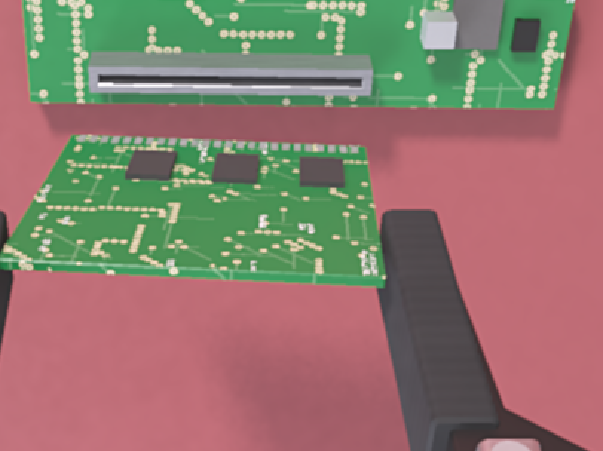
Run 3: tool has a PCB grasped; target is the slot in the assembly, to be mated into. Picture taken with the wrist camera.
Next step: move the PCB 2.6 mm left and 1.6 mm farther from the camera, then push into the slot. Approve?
Not yet. That move goes the wrong way. Swing the PCB's back end 4° right and 11° farther from the camera, pivoting on its leading end. Shift the PCB 2.6 mm right and 1.6 mm farther from the camera. Then guide it straight in.
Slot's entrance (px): x=230, y=81
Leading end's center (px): x=217, y=144
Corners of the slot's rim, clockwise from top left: x=98, y=74, x=362, y=78, x=361, y=87, x=99, y=84
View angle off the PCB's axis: 18°
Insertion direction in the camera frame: [0.00, -0.55, 0.83]
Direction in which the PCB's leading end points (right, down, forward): [0.07, -0.39, 0.92]
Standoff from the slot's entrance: 29.0 mm
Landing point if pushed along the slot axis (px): x=217, y=74
